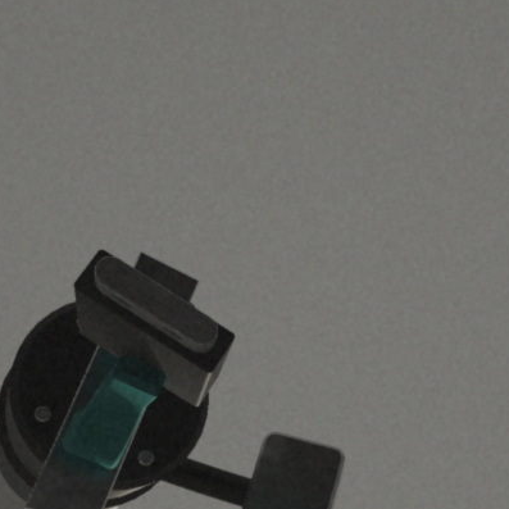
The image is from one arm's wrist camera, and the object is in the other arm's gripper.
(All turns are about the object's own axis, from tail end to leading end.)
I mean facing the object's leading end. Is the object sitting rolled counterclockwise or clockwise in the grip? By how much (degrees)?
11° clockwise
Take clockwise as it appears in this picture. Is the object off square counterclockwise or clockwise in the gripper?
clockwise
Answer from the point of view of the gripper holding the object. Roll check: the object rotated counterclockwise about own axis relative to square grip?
yes
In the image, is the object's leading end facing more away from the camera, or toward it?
toward
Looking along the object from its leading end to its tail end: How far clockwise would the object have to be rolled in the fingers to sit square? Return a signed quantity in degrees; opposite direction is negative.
-11
